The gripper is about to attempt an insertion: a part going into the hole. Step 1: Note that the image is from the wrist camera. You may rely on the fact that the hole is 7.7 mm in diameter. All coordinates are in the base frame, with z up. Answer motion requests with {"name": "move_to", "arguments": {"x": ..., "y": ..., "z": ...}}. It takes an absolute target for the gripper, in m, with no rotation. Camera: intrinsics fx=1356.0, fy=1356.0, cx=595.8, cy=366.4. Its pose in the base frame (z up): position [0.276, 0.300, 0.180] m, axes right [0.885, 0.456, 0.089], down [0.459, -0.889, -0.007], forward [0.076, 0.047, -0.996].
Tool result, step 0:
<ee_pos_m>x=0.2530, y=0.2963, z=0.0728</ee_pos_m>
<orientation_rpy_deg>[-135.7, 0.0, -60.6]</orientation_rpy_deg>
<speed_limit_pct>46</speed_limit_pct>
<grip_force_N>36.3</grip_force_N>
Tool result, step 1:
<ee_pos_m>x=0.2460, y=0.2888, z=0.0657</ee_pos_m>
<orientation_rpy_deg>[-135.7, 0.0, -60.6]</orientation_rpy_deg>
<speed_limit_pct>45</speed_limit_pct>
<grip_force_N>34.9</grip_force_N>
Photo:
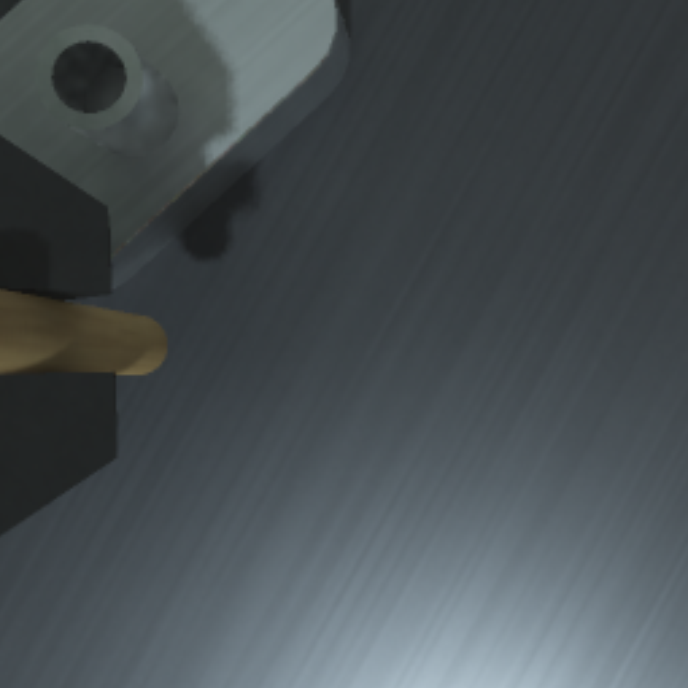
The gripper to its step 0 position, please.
{"name": "move_to", "arguments": {"x": 0.2530, "y": 0.2963, "z": 0.0728}}
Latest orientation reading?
[-135.7, 0.0, -60.6]
